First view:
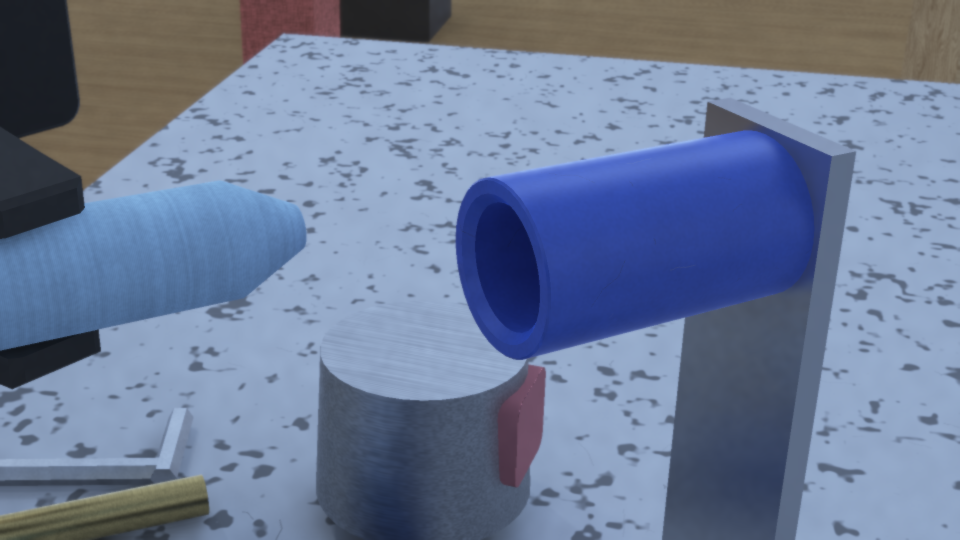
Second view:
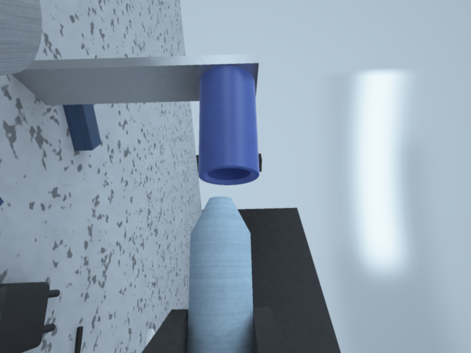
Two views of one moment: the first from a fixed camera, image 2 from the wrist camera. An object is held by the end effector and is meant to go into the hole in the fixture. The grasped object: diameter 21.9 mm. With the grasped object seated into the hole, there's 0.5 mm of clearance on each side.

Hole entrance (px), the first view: (499, 269)
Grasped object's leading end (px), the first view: (297, 226)
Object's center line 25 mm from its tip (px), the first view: (166, 252)
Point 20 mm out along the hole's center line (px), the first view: (393, 293)
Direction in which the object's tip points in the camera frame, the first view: [0.87, -0.19, 0.46]
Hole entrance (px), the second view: (229, 176)
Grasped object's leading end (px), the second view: (220, 199)
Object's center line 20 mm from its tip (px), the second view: (220, 253)
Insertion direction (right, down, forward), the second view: [-0.02, -0.95, 0.31]
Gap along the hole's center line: 21.4 mm
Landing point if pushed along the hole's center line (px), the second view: (219, 147)
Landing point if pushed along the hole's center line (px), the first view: (400, 207)
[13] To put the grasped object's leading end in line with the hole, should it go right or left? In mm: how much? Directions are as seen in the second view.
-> Right, 3.9 mm
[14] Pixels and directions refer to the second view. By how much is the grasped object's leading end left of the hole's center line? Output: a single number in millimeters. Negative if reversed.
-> +3.9
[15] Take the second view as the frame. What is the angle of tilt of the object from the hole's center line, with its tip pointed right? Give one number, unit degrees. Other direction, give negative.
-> 0
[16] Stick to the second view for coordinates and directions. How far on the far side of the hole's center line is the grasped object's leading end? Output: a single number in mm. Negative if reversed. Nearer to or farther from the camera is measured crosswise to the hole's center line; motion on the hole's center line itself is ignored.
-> -37.5
